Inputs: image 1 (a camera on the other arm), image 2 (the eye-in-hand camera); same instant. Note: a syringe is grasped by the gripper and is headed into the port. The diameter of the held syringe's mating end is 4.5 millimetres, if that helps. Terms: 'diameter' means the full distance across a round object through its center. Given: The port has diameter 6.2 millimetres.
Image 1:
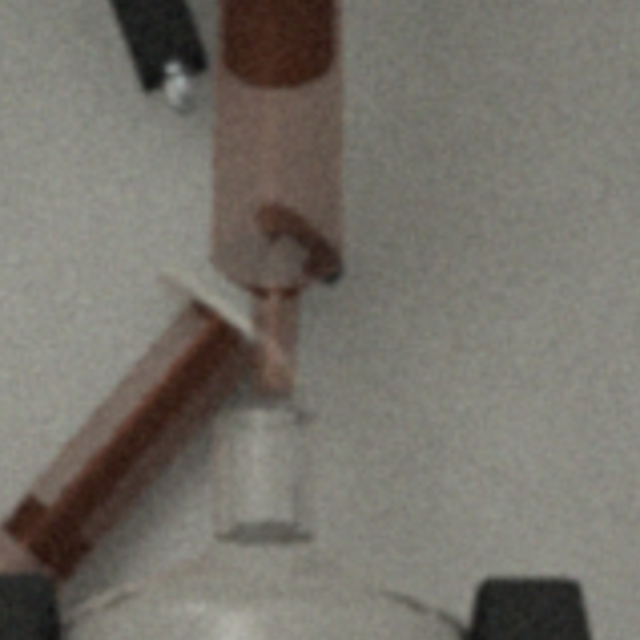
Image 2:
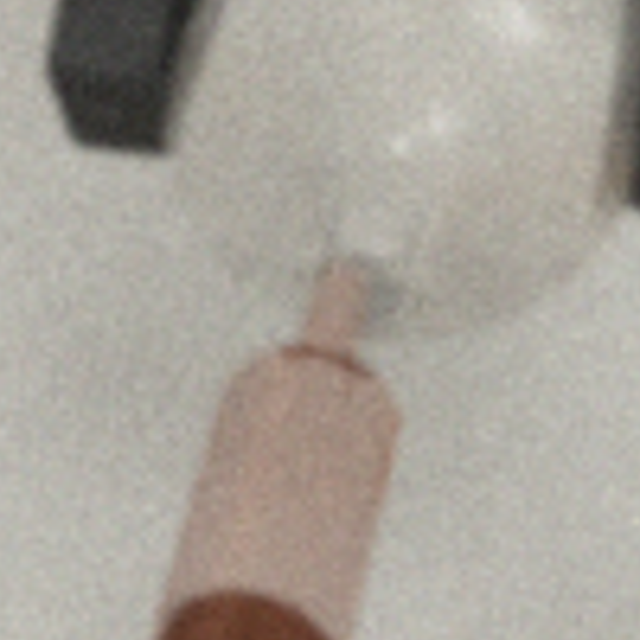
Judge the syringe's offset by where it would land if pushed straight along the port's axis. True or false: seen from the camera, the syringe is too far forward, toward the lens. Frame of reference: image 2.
True

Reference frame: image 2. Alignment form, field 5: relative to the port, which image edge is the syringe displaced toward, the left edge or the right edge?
Left edge

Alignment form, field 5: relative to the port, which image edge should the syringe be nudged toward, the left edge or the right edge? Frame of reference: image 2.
Right edge

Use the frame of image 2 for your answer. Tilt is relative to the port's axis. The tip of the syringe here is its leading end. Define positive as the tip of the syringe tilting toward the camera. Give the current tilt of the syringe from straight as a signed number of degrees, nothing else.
5
